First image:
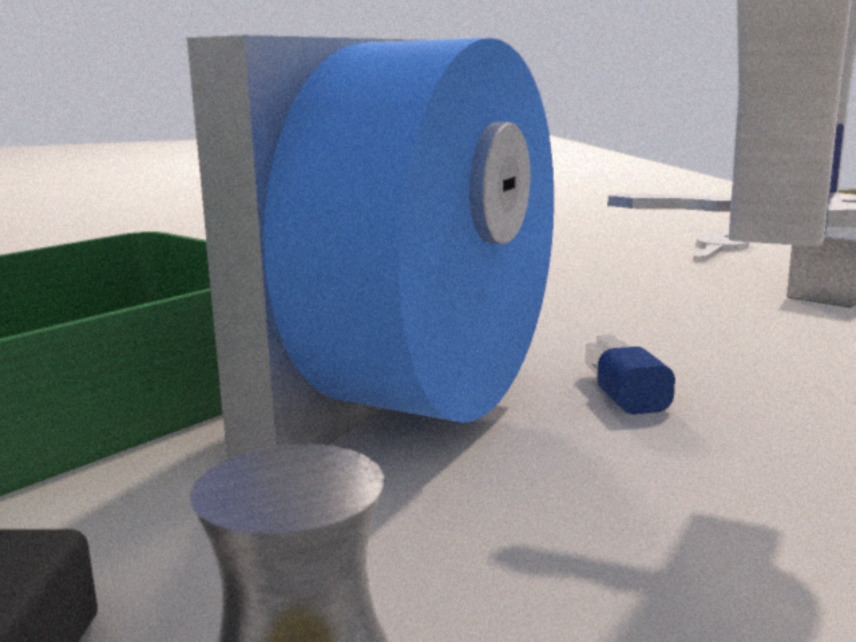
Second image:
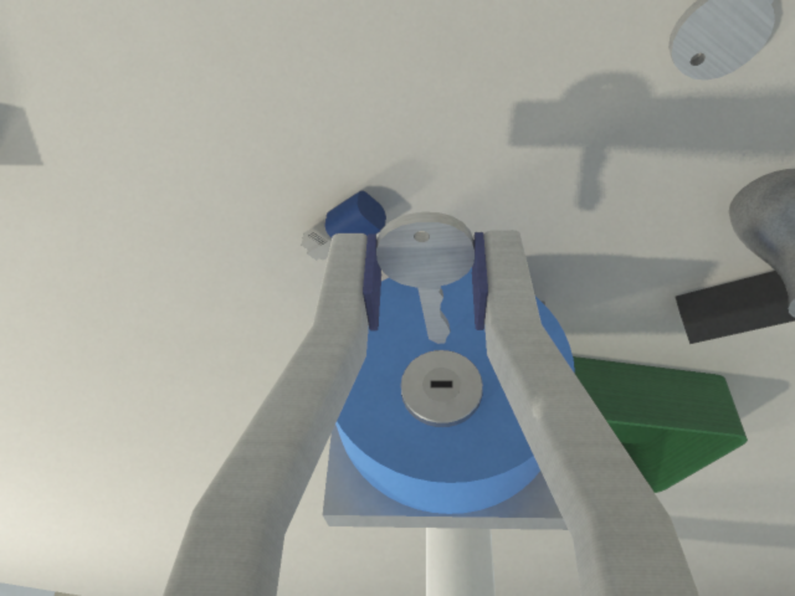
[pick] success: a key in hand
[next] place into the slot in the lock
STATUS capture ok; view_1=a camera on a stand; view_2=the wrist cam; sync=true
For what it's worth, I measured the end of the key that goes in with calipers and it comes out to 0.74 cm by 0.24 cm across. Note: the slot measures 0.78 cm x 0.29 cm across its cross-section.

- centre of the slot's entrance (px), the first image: (509, 184)
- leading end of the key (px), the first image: (608, 200)
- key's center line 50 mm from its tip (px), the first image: (852, 209)
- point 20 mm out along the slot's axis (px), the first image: (590, 187)
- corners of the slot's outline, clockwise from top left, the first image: (502, 180), (515, 175), (515, 188), (502, 192)
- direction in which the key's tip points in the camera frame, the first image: [-0.93, -0.09, 0.37]
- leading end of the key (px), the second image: (441, 340)
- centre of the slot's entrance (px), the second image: (441, 384)
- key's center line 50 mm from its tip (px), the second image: (421, 230)
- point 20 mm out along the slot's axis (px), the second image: (441, 354)
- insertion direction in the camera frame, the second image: [0.06, 0.60, 0.80]
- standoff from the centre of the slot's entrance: 24.2 mm
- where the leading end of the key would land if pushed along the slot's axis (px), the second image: (441, 377)
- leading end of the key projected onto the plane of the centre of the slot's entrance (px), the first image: (509, 195)
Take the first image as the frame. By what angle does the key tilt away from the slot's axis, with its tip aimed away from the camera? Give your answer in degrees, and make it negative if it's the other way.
-6
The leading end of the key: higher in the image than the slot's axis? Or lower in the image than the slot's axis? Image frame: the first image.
lower
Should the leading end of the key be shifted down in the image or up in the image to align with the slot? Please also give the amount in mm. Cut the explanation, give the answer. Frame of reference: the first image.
up, 2.6 mm
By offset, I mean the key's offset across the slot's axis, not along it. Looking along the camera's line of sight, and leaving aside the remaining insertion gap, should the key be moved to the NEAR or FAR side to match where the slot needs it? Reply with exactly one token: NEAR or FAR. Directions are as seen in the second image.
NEAR
